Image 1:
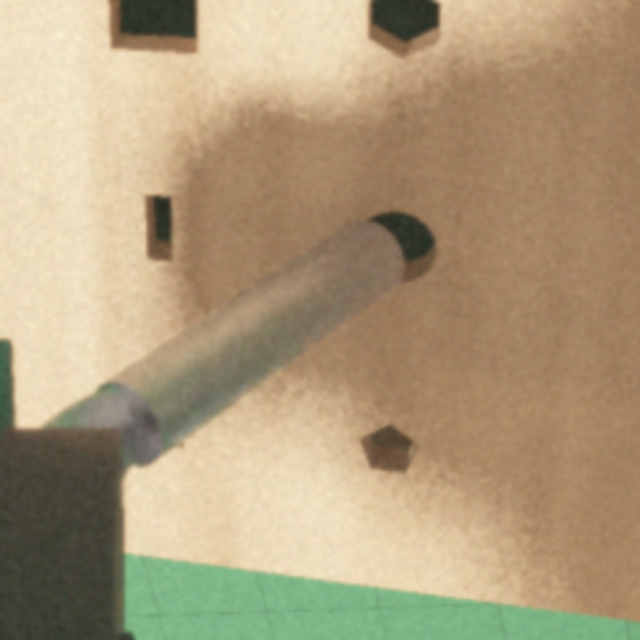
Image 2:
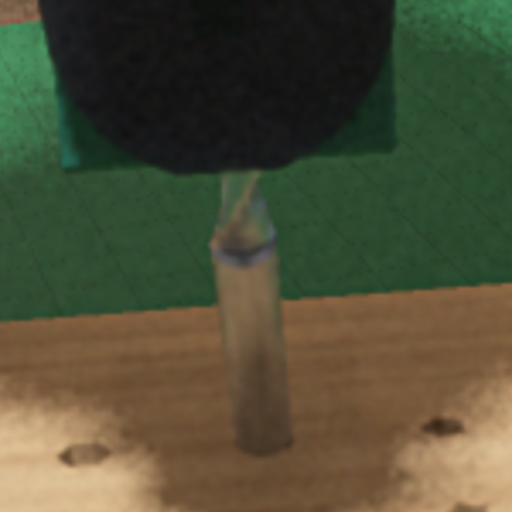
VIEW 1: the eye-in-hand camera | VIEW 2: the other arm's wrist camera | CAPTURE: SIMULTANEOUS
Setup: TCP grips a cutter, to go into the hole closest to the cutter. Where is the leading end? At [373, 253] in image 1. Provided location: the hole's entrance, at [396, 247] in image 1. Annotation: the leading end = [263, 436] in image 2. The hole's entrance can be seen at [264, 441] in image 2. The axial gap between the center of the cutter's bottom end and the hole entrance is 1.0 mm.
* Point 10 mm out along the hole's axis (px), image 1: [384, 332]
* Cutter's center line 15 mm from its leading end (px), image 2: [251, 321]
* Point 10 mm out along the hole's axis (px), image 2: [256, 331]
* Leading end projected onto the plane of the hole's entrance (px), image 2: [264, 447]
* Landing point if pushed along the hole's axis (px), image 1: [375, 245]
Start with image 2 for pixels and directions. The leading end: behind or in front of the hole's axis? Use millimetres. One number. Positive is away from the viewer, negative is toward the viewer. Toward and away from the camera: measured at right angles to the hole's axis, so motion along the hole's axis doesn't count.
-1
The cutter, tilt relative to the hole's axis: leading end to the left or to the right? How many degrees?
Right, 1°
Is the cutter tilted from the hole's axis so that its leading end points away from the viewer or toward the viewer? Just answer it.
Away
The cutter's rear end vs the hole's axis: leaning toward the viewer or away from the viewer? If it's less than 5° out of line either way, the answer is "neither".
Toward
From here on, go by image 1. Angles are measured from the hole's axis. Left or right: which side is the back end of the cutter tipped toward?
Left
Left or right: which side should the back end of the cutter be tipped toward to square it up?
Right
